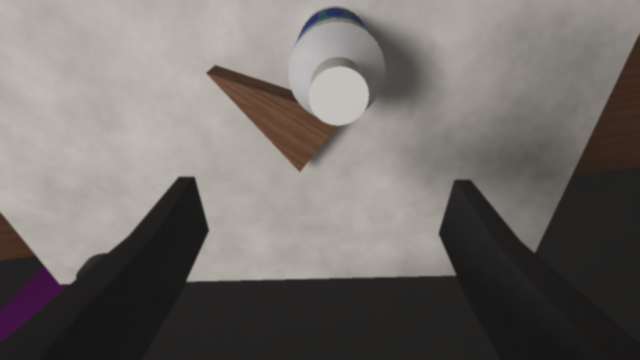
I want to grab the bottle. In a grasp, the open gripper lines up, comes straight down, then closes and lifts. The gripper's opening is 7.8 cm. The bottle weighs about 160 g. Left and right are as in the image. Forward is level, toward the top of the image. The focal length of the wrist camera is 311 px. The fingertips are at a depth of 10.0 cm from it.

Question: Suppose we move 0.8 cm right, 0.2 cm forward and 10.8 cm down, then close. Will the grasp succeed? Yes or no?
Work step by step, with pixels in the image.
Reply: Open fingertips: (273, 90) and (401, 92)
Their height above the table: 7.8 cm
Way in: clear.
The fingers overlap it by 4.4 cm from their tips.
Width at the pads: 5.3 cm
Once gripped, the pads press on it head-on.
Weight: about 160 g
Center of mass: (335, 60), 1.0 cm horizontally from the middle of where it's gripped
The pads can hold that.
Answer: Yes
